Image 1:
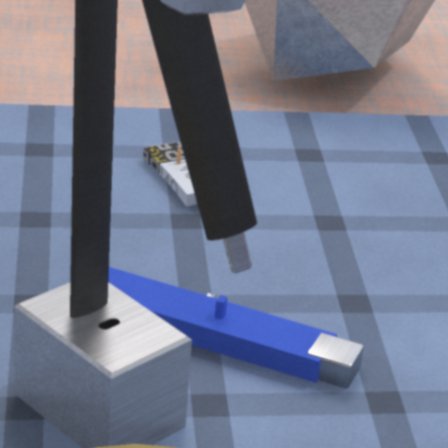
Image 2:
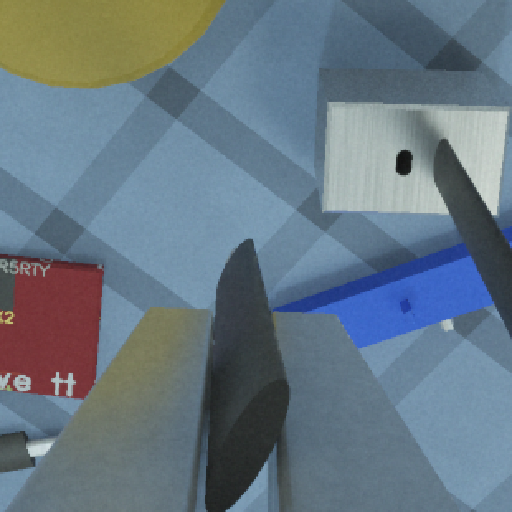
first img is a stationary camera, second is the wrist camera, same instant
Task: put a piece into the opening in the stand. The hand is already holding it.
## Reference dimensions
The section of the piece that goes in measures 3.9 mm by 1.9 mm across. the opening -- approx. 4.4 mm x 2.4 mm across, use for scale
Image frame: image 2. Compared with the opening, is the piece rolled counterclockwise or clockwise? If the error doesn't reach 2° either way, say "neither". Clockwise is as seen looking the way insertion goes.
Clockwise

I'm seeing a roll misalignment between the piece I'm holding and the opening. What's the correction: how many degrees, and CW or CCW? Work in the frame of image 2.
28° CCW

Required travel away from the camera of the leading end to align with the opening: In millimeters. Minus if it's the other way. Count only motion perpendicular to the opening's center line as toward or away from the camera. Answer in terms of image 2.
0.0

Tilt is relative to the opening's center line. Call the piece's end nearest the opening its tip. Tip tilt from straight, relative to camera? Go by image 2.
18° away from the camera.

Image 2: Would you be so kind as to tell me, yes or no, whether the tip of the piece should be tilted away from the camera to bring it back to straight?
No

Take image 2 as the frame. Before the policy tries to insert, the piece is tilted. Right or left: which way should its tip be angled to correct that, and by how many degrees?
Right, 5 degrees

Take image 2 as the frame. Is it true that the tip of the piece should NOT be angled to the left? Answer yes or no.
yes

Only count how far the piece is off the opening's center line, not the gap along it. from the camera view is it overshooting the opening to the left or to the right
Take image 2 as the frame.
to the left

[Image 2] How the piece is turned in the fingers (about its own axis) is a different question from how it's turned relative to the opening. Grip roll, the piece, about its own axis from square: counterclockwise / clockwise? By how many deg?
28° clockwise

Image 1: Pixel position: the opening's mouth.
(109, 323)

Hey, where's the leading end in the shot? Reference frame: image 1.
(241, 267)

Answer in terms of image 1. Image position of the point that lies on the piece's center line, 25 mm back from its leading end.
(213, 157)

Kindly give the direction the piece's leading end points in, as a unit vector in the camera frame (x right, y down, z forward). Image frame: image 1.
[0.13, 0.74, 0.67]

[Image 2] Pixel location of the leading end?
(234, 259)

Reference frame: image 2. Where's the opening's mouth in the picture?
(404, 162)

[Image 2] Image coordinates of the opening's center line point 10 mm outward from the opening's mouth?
(414, 186)

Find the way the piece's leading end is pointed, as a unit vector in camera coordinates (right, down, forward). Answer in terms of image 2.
[0.03, 0.03, 1.00]

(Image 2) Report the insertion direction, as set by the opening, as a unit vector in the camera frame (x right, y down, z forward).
[0.05, -0.30, 0.95]

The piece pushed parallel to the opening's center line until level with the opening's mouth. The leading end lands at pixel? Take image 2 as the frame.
(236, 193)

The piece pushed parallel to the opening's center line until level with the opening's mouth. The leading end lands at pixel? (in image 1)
(231, 379)
